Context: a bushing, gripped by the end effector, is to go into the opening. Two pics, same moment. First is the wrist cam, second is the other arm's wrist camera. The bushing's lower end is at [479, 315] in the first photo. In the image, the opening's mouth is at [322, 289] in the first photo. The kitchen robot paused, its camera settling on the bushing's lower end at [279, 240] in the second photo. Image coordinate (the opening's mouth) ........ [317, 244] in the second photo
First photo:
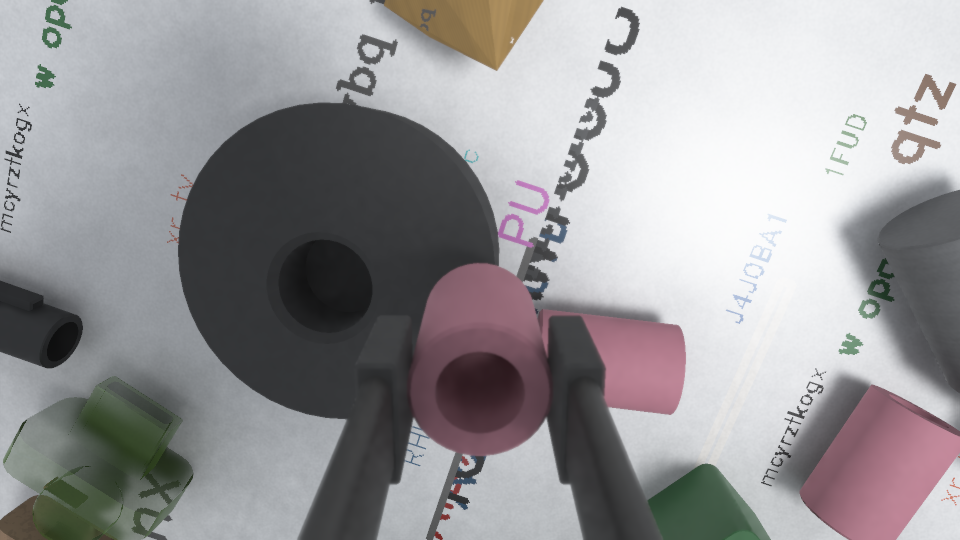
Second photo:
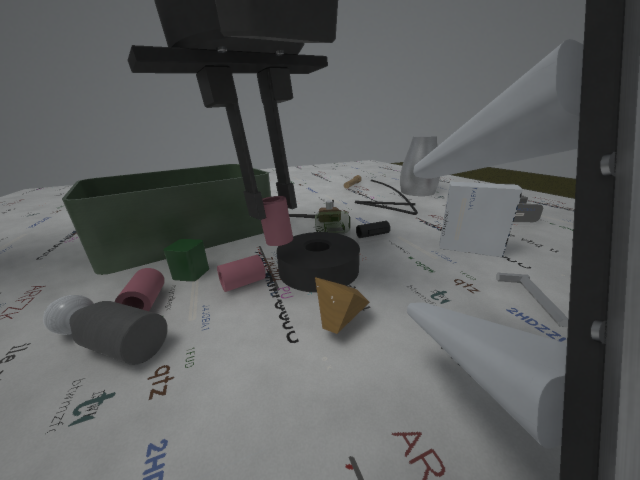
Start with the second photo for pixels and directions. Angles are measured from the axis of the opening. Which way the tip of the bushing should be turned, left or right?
It should be turned to the left.
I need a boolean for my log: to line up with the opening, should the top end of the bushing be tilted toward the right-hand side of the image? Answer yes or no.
yes
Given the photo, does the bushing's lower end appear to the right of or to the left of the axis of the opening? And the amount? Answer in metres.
left, 0.0297 m
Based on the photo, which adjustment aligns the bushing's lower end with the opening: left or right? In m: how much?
right, 0.0297 m
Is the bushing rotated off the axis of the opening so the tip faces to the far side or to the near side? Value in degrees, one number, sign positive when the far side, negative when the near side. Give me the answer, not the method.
-1
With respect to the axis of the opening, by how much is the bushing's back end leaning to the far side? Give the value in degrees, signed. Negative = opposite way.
+1
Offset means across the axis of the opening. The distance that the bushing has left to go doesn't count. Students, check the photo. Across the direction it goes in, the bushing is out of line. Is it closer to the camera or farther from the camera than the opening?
Closer
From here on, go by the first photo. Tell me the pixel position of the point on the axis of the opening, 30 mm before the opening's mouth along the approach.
[265, 330]
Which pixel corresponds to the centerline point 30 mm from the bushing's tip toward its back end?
[480, 388]
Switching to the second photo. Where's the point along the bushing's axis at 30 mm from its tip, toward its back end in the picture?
[271, 201]
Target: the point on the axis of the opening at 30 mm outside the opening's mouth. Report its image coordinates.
[316, 211]
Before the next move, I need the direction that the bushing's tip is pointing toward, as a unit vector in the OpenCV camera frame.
[0.13, 0.91, 0.40]
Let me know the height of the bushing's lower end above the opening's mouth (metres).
0.0148 m
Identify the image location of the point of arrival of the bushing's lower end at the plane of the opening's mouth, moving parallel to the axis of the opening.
[281, 257]
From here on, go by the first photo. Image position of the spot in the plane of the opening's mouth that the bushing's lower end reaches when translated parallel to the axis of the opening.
[485, 296]
